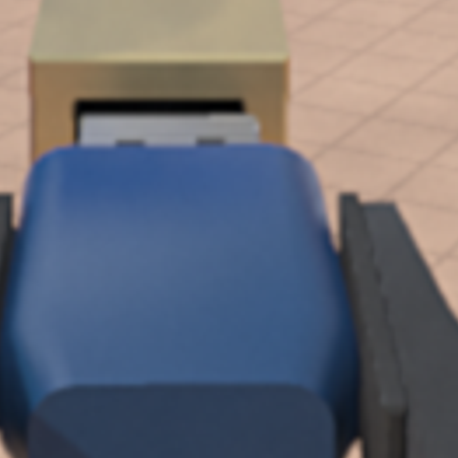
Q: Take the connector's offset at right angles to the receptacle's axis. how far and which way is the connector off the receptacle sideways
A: 0.7 mm right

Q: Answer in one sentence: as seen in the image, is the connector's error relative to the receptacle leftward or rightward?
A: Its error is rightward.

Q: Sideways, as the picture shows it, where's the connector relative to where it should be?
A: Too far right

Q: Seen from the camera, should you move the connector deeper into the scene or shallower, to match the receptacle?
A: Deeper

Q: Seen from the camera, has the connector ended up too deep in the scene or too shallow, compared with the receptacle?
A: Too shallow
